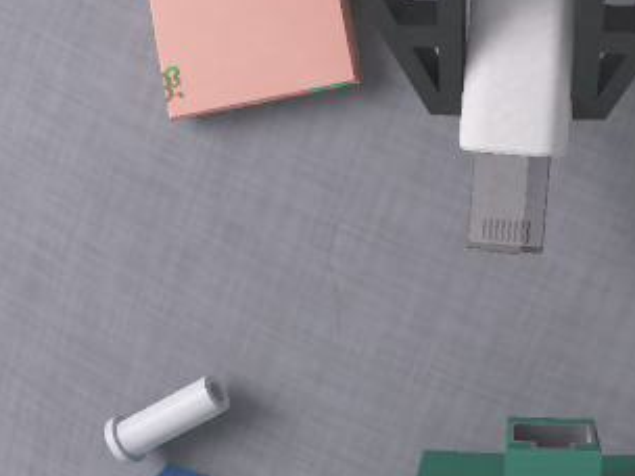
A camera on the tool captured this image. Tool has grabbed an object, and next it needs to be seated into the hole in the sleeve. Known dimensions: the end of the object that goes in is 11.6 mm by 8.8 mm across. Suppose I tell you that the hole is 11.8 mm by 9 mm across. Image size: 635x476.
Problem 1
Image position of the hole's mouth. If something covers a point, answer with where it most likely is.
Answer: (552, 433)
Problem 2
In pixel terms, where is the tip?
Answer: (504, 247)
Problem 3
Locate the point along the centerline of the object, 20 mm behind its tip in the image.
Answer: (514, 119)
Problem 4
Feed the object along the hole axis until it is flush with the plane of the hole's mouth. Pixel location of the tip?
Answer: (498, 418)
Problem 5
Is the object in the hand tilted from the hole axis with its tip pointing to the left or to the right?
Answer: Left
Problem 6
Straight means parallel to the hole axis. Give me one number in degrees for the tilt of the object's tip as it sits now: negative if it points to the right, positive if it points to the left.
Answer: +2°
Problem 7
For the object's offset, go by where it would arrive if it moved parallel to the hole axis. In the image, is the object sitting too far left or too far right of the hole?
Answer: Left
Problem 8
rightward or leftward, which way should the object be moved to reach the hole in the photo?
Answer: rightward
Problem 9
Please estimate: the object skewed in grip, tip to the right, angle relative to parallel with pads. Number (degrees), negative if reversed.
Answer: -2
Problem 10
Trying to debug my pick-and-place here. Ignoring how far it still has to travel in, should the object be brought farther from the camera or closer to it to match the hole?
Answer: Closer
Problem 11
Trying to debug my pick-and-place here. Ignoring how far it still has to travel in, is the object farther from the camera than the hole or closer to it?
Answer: Farther
